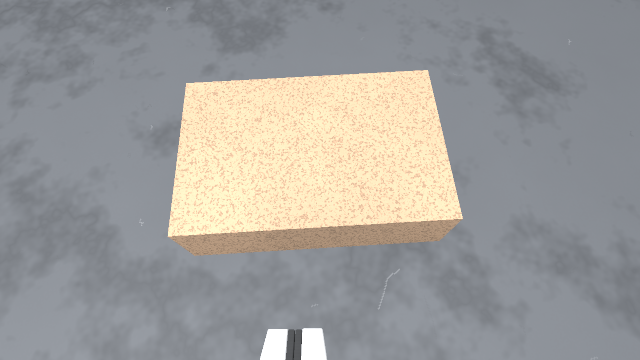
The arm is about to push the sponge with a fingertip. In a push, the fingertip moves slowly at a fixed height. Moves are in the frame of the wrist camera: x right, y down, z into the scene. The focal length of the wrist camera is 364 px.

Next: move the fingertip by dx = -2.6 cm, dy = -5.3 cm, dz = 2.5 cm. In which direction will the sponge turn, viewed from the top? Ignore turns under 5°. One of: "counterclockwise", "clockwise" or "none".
clockwise

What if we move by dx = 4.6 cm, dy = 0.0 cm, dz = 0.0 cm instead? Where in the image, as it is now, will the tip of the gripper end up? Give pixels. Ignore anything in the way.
[428, 341]

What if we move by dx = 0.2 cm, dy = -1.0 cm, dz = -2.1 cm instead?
[299, 337]
